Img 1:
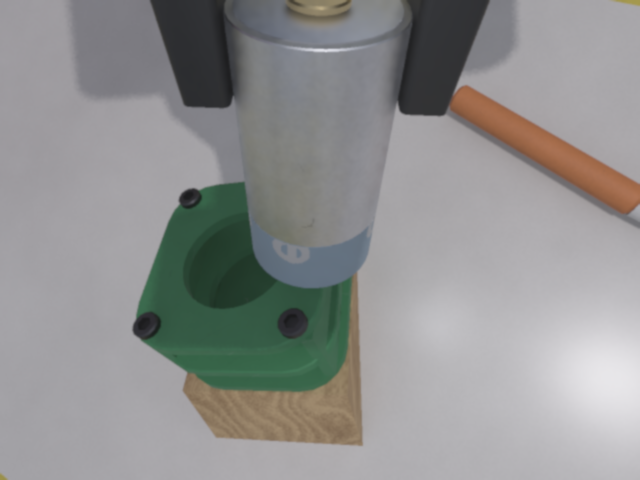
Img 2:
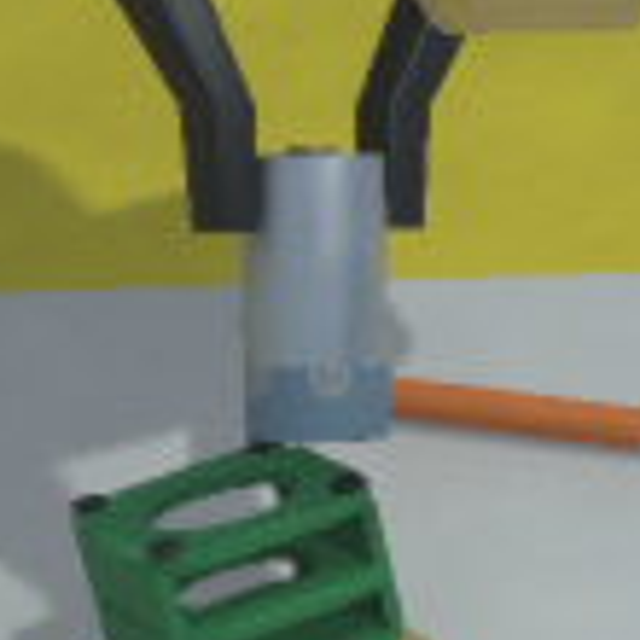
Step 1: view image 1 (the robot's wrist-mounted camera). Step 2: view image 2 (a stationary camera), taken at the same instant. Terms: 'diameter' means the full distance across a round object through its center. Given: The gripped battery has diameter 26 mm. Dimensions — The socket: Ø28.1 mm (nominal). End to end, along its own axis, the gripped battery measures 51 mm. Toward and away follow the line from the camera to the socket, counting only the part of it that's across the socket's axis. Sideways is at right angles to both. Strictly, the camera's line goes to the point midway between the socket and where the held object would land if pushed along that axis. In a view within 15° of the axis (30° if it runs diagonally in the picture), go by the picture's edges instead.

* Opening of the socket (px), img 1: x=235, y=257
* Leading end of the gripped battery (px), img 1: x=311, y=241
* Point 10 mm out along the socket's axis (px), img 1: x=218, y=233
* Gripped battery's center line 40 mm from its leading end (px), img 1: x=316, y=72
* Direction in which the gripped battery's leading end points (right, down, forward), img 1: [-0.04, 0.65, 0.76]
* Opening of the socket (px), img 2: x=221, y=499
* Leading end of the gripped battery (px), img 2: x=318, y=438
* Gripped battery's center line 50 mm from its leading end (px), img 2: x=311, y=154
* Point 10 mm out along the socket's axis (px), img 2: x=207, y=447
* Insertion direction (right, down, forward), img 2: [0.20, 0.89, 0.41]
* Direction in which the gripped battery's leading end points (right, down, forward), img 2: [0.01, 0.98, 0.21]
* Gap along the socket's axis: 4.9 mm
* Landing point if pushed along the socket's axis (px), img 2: x=324, y=463
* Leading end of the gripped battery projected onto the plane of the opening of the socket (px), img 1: x=316, y=252
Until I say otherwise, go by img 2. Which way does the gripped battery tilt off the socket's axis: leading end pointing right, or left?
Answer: Left
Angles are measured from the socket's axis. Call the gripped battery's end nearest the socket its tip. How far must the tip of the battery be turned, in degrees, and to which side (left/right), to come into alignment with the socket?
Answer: 12 degrees, right
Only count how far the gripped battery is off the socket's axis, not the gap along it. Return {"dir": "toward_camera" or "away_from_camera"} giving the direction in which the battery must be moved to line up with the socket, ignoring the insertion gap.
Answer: {"dir": "toward_camera"}
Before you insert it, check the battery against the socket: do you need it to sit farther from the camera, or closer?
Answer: Closer
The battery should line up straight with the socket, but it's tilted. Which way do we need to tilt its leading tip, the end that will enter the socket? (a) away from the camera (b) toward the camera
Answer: a
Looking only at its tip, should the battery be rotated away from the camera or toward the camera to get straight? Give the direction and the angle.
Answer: Away from the camera, 11°
